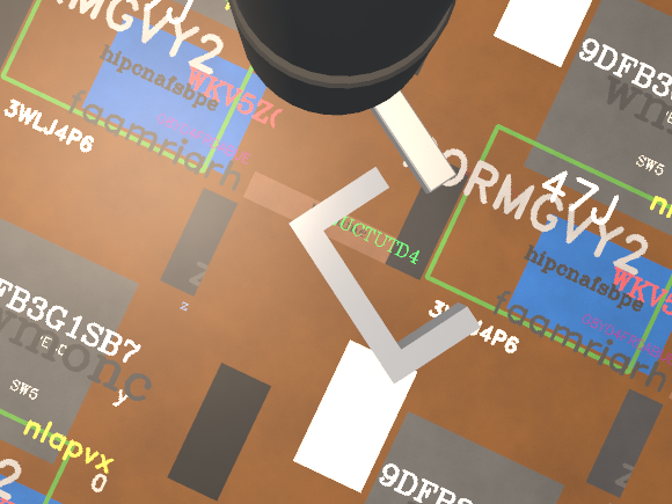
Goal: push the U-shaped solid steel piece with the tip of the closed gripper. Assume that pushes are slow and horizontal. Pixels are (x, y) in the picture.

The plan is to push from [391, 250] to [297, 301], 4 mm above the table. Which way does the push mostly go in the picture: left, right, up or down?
left

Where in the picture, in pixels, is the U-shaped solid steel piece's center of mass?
[369, 282]

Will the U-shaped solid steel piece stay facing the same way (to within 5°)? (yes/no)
no
